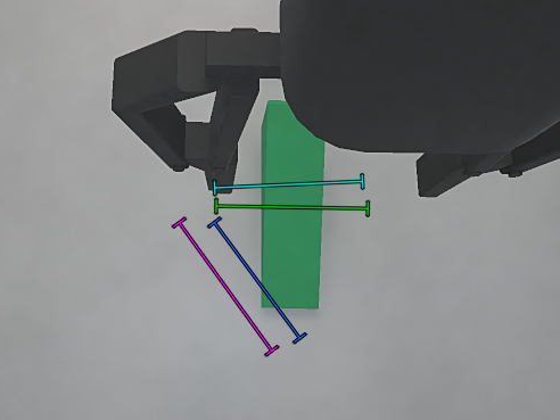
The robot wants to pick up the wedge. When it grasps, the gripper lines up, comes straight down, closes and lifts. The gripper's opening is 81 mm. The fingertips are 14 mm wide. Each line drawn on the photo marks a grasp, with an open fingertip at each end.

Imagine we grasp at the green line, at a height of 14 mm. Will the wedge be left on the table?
No
